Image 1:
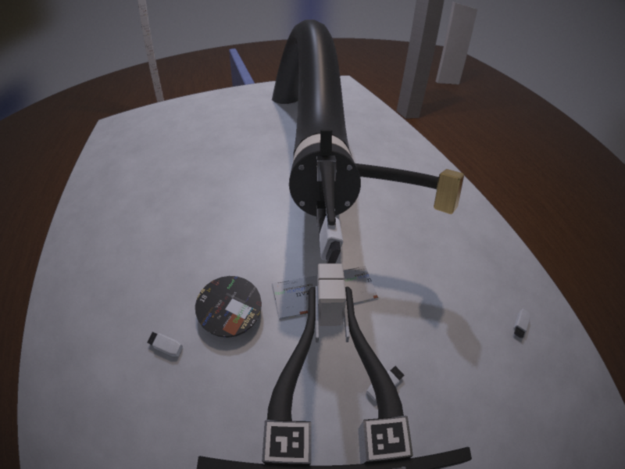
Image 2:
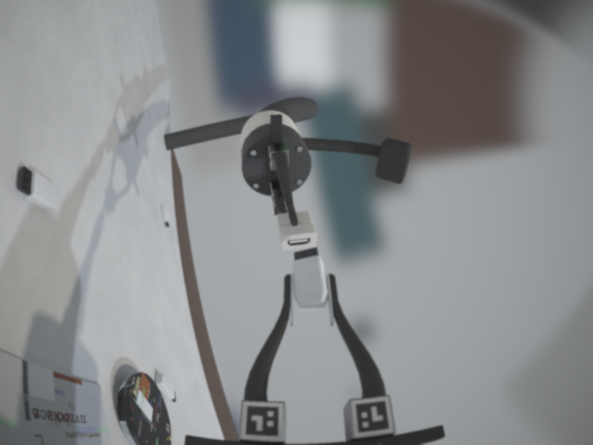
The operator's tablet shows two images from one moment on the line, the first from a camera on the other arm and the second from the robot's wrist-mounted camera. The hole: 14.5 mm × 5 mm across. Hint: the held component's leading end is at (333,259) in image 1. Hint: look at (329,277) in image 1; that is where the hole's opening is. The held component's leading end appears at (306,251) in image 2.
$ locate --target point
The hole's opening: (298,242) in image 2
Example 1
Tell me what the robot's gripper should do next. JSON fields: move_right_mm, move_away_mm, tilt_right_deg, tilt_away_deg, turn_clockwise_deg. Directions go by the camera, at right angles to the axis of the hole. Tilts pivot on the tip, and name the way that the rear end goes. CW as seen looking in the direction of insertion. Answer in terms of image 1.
{"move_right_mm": -2.5, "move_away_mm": 1.9, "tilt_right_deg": 2, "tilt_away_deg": -7, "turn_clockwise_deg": 16}
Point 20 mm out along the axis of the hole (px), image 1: (328,252)
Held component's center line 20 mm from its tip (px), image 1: (330,239)
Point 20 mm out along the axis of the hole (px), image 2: (305,265)
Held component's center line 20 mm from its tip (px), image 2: (309,278)
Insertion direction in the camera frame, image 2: [-0.18, -0.62, 0.76]
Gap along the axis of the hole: 11.4 mm
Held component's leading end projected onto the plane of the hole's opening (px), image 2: (302,238)
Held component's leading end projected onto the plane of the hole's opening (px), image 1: (334,275)

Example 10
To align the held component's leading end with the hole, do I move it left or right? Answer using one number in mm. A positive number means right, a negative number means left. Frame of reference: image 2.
-2.6
